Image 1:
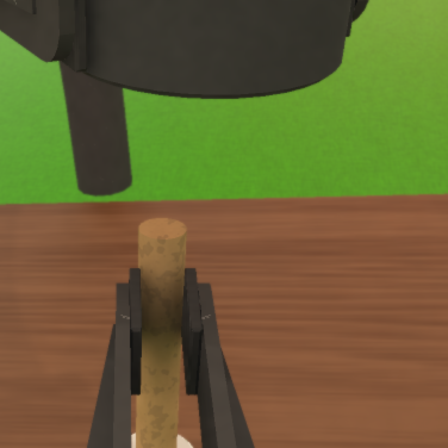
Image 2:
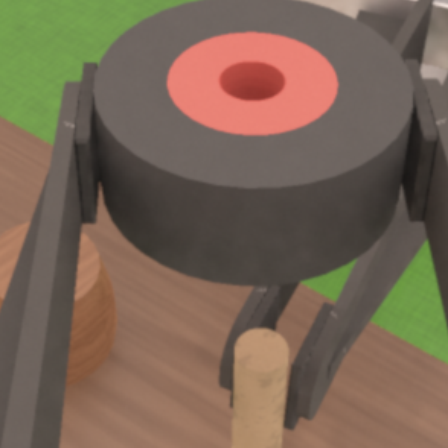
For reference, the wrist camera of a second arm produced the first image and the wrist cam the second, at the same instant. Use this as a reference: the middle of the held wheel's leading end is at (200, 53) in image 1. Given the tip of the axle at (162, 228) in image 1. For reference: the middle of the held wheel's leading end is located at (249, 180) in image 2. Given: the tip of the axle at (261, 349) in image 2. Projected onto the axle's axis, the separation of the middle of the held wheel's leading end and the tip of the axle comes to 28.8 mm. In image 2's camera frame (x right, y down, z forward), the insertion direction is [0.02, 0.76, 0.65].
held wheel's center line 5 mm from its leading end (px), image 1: (202, 15)
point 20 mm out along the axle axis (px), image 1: (166, 106)
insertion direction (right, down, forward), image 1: [0.00, 0.84, 0.54]
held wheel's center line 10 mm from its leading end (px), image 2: (250, 121)
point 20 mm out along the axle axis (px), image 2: (266, 256)
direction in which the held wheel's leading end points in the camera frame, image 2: [0.02, 0.78, 0.62]
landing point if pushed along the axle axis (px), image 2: (244, 320)
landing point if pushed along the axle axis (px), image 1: (191, 239)
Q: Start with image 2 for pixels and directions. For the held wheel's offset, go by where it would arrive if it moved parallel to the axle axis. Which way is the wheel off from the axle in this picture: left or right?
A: left
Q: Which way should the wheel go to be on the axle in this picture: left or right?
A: right
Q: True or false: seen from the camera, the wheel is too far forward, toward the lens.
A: False
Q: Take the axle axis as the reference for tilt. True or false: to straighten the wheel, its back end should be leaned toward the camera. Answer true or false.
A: true
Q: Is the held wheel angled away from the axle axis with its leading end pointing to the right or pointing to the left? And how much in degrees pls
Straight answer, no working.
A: right, 0.2 degrees
